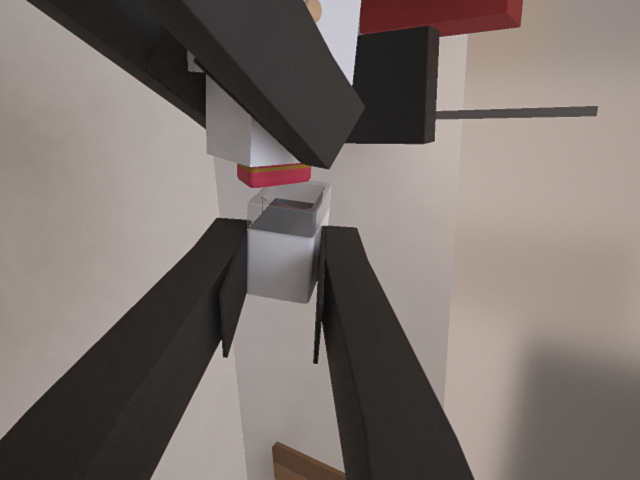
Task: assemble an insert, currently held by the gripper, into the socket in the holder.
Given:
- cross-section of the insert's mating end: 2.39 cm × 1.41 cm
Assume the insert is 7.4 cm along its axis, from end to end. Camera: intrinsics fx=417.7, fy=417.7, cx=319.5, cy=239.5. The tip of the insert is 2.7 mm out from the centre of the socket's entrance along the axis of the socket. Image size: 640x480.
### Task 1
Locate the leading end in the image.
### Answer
[269, 180]
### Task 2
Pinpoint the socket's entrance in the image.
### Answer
[293, 191]
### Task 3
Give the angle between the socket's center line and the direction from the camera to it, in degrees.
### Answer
72 degrees
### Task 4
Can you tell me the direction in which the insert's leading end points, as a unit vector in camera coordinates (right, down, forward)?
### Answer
[-0.08, 0.94, 0.34]
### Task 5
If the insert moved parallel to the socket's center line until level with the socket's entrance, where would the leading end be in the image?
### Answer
[269, 188]
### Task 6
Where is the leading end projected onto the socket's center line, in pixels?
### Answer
[293, 183]
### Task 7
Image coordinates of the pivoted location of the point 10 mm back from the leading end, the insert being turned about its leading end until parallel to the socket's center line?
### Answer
[270, 148]
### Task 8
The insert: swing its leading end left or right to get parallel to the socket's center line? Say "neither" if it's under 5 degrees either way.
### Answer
neither
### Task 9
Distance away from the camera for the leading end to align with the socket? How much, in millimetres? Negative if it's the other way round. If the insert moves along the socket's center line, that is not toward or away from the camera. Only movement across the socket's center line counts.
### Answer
-1.5
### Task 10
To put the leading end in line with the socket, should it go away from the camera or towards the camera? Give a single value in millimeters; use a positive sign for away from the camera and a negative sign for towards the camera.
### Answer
-1.5
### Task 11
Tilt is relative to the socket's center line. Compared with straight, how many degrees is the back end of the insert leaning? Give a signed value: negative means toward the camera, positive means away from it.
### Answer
+5°
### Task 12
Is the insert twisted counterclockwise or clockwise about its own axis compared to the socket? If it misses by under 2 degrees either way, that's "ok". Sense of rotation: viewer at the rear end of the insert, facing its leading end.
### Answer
clockwise
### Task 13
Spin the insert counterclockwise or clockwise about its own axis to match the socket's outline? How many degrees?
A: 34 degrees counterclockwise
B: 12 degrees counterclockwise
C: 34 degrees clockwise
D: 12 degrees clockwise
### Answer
A
